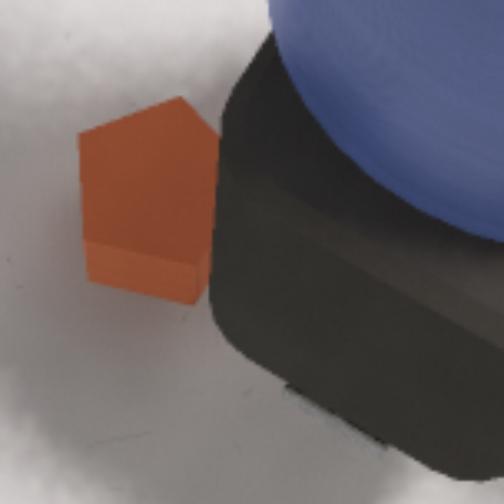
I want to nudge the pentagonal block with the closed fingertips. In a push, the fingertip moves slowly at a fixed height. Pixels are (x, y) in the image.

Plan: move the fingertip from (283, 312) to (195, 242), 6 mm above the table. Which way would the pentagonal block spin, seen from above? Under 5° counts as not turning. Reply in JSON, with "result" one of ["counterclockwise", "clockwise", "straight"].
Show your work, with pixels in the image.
In the image, it goes mostly left.
The center of mass is at (158, 203). Projected to the push's height, it's at (158, 214).
The push's line passes through the center of mass.
Pushing left, through the center of mass, slides it with almost no turn.
Answer: {"result": "straight"}
